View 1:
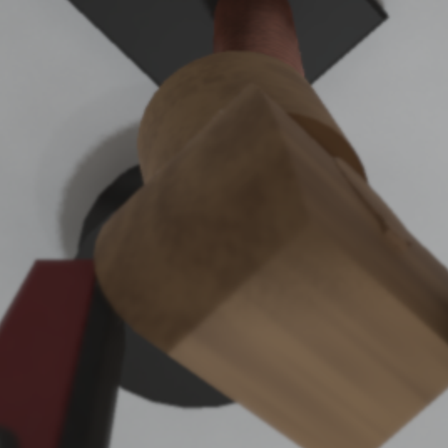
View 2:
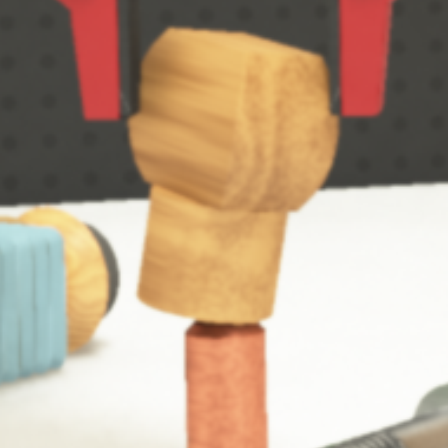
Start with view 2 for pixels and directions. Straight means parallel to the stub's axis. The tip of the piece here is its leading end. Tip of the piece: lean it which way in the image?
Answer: Right
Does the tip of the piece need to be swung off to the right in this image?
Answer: Yes.
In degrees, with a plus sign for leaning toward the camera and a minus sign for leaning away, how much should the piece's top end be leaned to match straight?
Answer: -2°
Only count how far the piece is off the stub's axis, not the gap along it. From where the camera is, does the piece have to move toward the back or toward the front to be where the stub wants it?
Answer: front
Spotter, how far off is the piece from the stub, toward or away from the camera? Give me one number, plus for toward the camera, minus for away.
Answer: -3 mm
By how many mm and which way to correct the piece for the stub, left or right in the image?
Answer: 3 mm right
